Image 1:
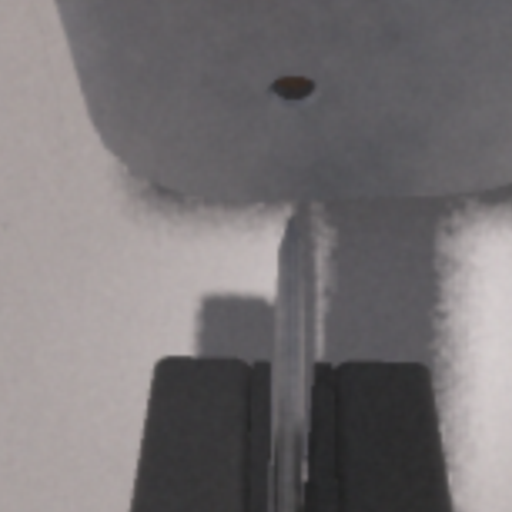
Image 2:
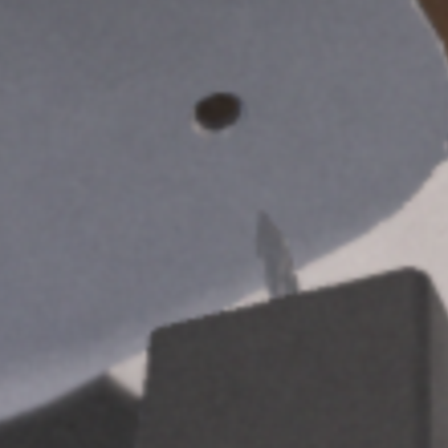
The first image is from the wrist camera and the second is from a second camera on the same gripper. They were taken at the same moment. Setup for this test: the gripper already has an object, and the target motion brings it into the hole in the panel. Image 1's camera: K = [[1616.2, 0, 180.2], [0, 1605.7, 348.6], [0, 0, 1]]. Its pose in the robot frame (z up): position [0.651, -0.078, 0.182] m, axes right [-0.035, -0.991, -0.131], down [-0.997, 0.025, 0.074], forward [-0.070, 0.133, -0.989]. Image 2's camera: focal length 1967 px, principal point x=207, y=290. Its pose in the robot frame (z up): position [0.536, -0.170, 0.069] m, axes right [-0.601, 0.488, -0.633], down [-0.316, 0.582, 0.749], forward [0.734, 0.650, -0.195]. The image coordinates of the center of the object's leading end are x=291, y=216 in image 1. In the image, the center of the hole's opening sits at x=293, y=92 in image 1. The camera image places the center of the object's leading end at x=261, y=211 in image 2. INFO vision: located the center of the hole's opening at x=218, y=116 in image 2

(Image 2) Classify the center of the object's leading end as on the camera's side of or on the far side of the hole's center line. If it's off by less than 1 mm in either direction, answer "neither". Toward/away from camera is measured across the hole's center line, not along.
neither

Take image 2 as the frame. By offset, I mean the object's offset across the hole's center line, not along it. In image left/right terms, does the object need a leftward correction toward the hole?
Yes

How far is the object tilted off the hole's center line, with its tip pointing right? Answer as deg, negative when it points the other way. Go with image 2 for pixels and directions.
0.0
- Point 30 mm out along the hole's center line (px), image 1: x=290, y=363
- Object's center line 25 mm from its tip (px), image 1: x=288, y=458
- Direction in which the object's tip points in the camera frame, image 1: [0.04, -0.88, 0.48]
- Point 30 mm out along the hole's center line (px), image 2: x=286, y=357
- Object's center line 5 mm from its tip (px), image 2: x=272, y=252
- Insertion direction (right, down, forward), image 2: [-0.16, -0.67, 0.72]
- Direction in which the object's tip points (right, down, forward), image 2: [-0.16, -0.67, 0.72]
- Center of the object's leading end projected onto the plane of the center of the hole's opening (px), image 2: x=232, y=110
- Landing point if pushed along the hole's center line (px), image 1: x=292, y=100

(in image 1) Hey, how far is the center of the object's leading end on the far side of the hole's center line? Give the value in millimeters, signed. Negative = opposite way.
1.3

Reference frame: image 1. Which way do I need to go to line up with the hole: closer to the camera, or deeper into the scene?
Closer to the camera.
